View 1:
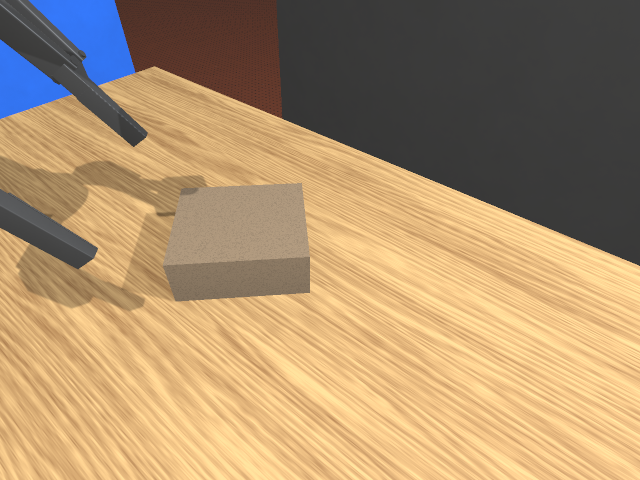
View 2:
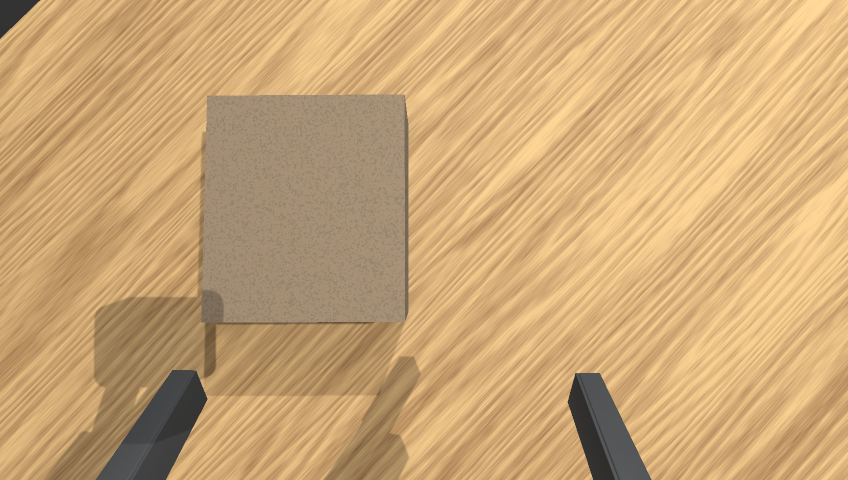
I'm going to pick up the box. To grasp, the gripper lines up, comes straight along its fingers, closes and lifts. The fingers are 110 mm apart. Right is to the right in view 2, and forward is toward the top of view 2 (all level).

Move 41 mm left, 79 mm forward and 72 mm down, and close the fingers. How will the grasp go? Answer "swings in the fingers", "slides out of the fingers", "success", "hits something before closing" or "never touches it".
success

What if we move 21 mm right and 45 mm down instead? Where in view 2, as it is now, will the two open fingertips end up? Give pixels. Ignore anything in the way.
(313, 353) and (586, 355)

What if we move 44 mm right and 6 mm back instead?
(350, 404) and (721, 406)

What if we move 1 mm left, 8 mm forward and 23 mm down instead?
(233, 344) and (545, 346)

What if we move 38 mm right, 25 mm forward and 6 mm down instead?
(334, 298) and (684, 300)

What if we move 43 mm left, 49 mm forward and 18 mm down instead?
(109, 228) and (425, 229)

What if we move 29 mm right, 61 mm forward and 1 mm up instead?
(301, 182) and (664, 184)

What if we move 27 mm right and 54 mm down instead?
(332, 349) and (592, 351)
